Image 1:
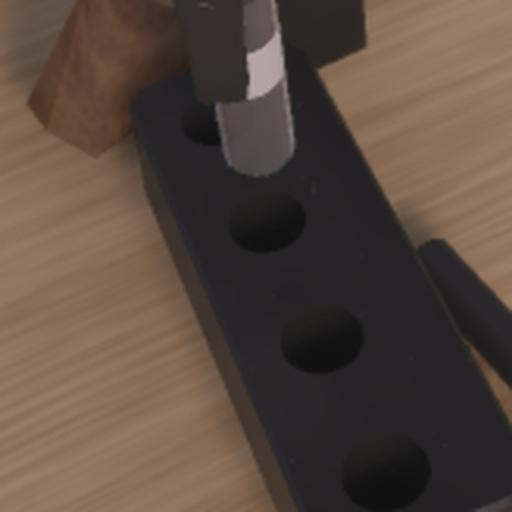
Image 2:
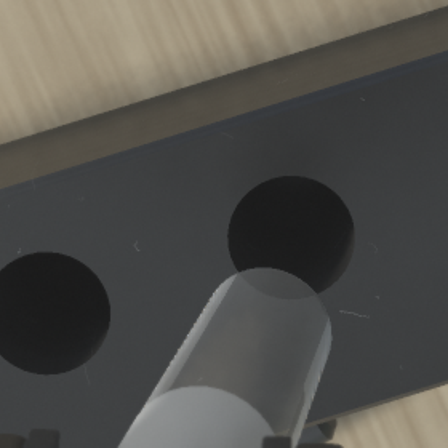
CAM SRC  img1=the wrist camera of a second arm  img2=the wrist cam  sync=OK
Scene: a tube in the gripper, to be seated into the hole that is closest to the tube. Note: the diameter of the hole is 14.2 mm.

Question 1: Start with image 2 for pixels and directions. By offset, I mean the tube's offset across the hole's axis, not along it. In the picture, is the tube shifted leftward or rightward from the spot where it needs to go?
It's shifted leftward.

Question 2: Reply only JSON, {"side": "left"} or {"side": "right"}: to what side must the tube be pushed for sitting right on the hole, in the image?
{"side": "right"}

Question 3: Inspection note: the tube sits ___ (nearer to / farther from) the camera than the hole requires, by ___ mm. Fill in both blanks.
Farther from, 0.7 mm

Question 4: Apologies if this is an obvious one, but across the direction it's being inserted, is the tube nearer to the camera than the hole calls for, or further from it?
further

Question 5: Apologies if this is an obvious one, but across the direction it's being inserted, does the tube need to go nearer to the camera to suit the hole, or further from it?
nearer

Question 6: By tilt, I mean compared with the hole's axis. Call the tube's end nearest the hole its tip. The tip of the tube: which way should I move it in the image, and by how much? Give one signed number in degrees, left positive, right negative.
9°
